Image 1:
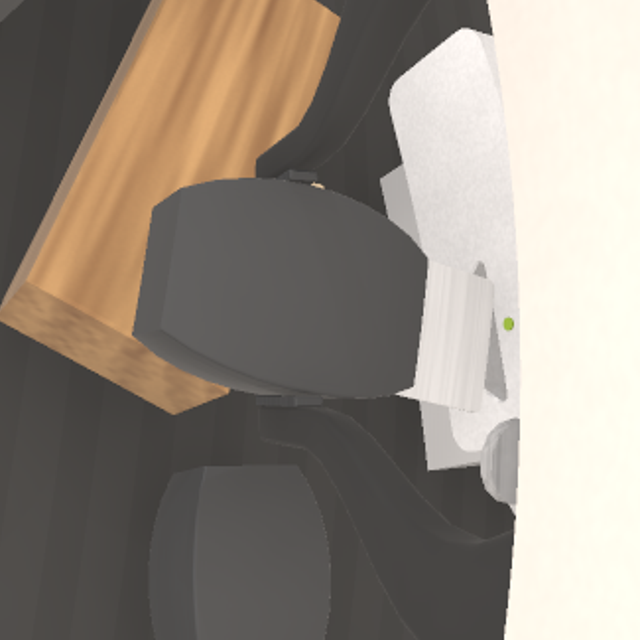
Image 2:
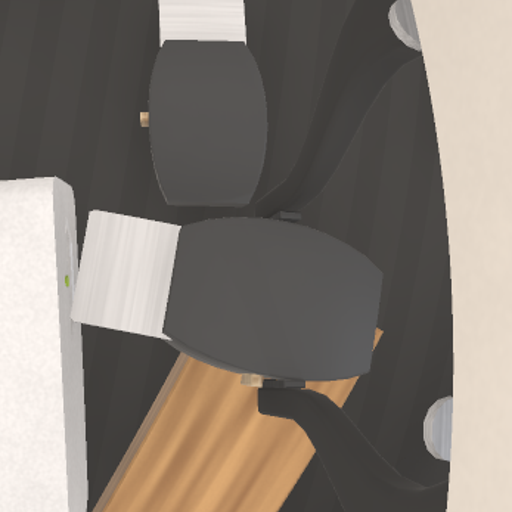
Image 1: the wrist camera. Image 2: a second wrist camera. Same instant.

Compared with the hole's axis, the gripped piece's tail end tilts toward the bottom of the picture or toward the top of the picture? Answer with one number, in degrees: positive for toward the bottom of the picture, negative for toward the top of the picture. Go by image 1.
-11
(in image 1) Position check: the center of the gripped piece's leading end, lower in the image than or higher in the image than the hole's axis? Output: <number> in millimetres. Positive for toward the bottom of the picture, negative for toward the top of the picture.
2.1
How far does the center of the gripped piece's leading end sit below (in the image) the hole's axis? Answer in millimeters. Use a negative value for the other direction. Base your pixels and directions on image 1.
2.1
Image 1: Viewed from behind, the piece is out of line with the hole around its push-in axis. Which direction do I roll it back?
Counterclockwise
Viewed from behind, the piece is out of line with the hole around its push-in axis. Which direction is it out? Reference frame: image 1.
Clockwise
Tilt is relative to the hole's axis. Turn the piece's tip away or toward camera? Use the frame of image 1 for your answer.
away
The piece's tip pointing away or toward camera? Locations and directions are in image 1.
toward
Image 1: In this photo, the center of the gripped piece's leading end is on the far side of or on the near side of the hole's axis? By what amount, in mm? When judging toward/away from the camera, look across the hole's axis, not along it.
Near side, 1.2 mm
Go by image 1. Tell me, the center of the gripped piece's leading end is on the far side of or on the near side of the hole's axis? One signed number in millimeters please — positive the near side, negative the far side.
1.2
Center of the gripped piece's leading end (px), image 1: (479, 347)
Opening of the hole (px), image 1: (482, 334)
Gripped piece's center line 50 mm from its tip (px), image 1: (189, 272)
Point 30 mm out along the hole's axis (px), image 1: (336, 331)
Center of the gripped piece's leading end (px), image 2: (80, 266)
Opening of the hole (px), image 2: (71, 279)
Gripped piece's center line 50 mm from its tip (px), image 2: (341, 319)
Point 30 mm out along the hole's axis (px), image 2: (236, 274)
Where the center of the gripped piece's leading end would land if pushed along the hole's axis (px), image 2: (70, 266)
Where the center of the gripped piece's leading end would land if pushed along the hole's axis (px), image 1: (487, 347)
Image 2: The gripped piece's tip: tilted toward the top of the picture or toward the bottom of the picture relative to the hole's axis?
Up
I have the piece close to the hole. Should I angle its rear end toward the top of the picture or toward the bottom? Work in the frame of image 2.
Top
